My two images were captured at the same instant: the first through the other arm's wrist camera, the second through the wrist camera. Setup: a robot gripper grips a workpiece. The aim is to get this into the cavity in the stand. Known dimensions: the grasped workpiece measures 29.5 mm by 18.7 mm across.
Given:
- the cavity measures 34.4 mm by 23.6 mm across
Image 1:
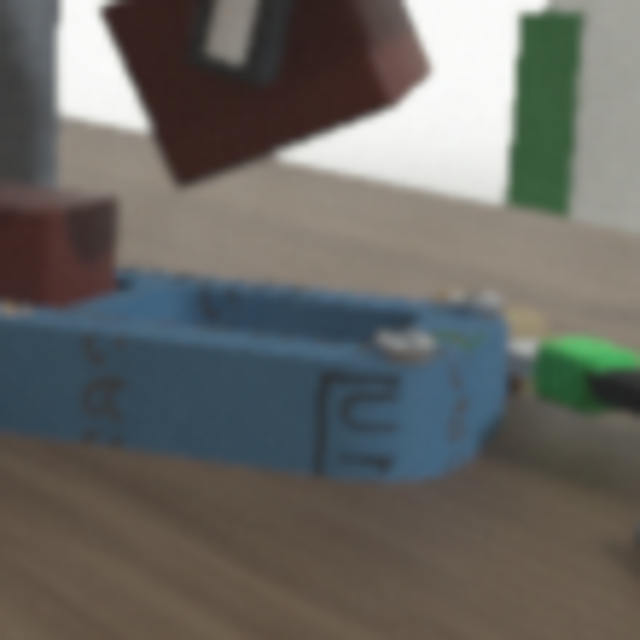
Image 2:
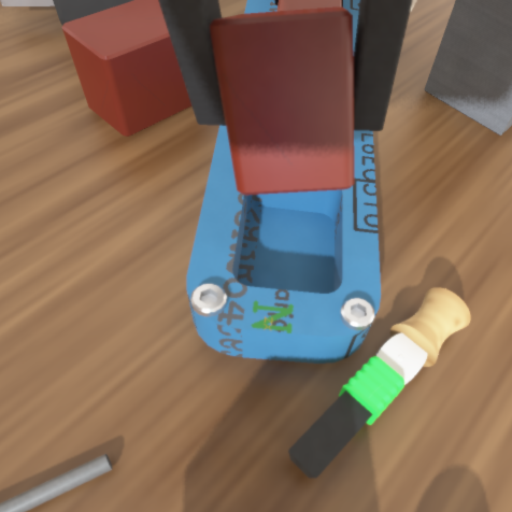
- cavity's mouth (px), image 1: (264, 313)
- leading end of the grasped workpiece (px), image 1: (308, 132)
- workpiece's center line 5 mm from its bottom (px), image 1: (291, 92)
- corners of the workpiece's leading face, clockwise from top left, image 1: (178, 191), (229, 151), (435, 74), (397, 110)
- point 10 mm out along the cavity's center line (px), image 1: (268, 230)
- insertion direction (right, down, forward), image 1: [-0.05, 0.99, 0.16]
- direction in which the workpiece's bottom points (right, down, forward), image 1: [0.39, 0.90, 0.21]
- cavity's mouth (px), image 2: (291, 228)
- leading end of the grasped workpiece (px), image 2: (299, 165)
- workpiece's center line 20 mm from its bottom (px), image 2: (288, 35)
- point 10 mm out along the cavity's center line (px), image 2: (295, 195)
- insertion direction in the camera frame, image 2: [-0.13, 0.50, 0.86]
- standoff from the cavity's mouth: 21.9 mm
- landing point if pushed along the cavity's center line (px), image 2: (289, 243)
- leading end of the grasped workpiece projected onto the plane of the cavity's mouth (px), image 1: (299, 317)

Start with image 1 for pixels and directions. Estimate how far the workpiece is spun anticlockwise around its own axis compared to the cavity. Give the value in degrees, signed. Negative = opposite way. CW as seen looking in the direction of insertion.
0.3

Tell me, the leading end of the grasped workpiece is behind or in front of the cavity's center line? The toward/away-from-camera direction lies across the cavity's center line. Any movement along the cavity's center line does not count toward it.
in front

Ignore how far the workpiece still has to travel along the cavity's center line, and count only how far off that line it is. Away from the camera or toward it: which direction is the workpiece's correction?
Away from the camera.

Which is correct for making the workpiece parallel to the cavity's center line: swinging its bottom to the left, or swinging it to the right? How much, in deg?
left, 26.1 degrees

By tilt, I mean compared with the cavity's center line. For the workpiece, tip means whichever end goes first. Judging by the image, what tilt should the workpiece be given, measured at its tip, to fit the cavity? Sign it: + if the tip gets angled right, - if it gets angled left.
-26.1°

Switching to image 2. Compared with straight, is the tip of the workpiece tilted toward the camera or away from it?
The tip is tilted 23.6° toward the camera.

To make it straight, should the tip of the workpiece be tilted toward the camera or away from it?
The tip should be tilted 23.6° away from the camera.
